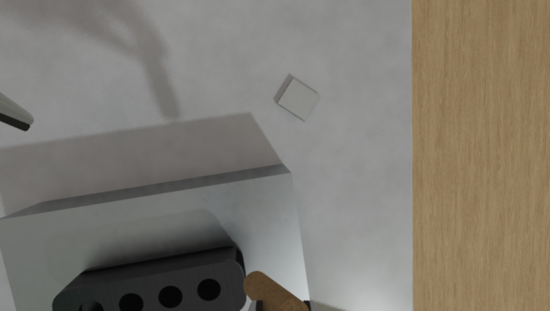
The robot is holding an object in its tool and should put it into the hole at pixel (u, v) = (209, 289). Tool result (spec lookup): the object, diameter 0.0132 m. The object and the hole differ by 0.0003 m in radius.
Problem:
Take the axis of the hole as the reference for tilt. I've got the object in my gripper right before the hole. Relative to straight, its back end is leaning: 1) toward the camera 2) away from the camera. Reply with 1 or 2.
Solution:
1
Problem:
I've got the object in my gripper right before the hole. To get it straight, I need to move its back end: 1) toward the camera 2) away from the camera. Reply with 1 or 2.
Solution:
2
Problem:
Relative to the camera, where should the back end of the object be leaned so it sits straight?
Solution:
Away from the camera
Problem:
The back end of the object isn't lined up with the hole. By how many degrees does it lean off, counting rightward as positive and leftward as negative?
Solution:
+12°
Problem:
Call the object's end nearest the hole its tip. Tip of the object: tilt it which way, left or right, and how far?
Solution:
12° to the right
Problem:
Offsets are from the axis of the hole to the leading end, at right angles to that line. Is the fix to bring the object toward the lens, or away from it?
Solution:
Away from the lens, 17.4 mm.
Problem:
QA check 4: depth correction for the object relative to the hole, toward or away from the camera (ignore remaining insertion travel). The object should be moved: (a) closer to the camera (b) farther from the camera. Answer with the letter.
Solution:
b
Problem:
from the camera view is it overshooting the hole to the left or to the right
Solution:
to the right
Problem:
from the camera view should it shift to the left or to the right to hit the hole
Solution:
to the left
